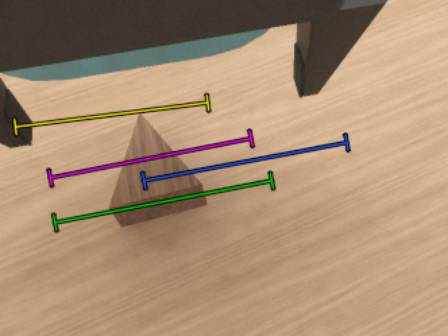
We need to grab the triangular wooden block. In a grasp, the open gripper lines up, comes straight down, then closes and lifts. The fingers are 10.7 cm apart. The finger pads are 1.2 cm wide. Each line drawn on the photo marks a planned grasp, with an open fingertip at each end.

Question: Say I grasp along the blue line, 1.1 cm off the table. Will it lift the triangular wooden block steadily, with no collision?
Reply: No.
